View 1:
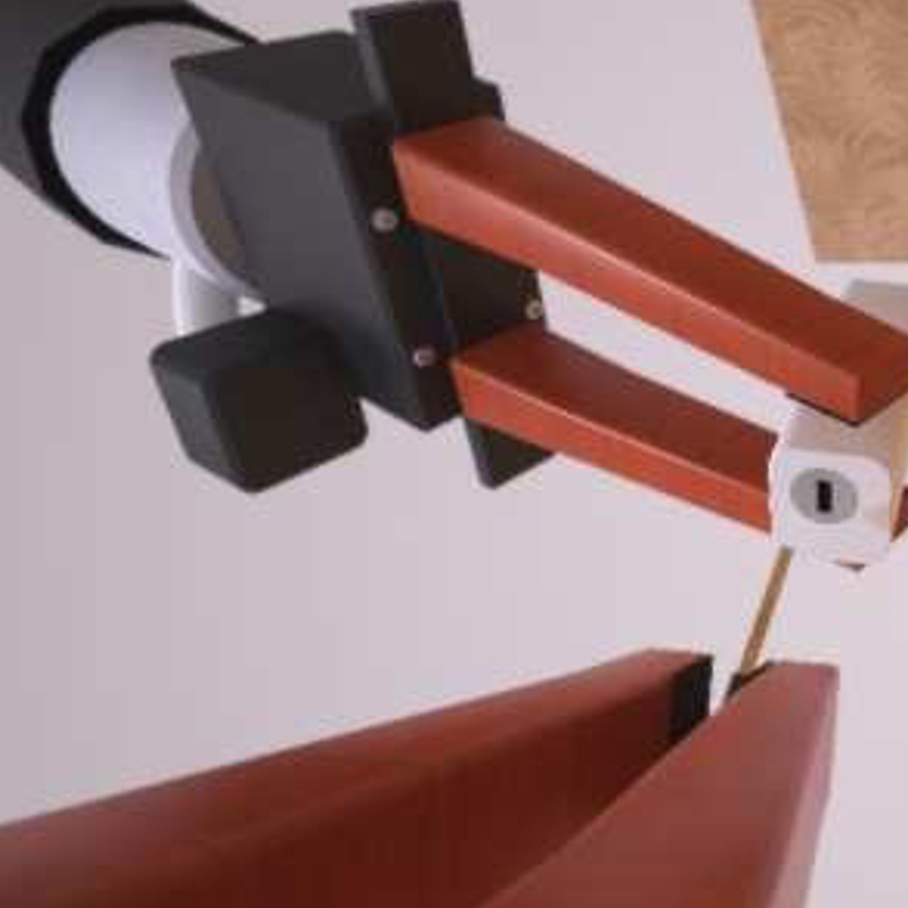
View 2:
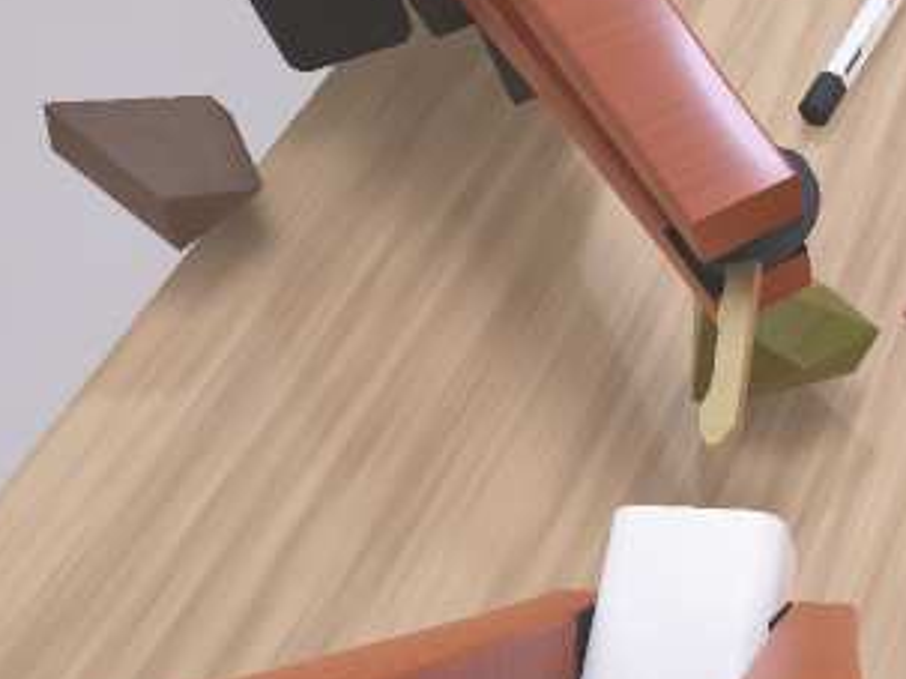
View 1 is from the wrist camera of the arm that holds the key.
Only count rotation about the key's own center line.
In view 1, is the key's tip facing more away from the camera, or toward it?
away
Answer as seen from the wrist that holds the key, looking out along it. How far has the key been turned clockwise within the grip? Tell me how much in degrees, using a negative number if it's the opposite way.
+17.5
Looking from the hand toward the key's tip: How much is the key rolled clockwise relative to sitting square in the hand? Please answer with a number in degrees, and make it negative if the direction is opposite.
+17.5
